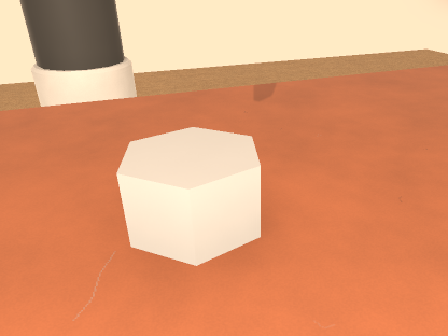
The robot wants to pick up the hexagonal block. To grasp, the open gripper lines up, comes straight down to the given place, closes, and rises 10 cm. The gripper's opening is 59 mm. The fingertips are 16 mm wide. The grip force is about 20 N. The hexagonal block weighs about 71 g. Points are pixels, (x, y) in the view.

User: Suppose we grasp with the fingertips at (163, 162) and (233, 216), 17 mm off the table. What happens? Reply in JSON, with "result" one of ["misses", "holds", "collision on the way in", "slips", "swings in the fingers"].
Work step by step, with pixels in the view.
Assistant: Way in: clear.
The fingers overlap it by 16 mm from their tips.
Width at the pads: 51 mm
Once gripped, the pads press on it head-on.
Weight: about 71 g
Center of mass: (194, 188), 1 mm horizontally from the middle of where it's gripped
The pads can hold that.
Answer: {"result": "holds"}
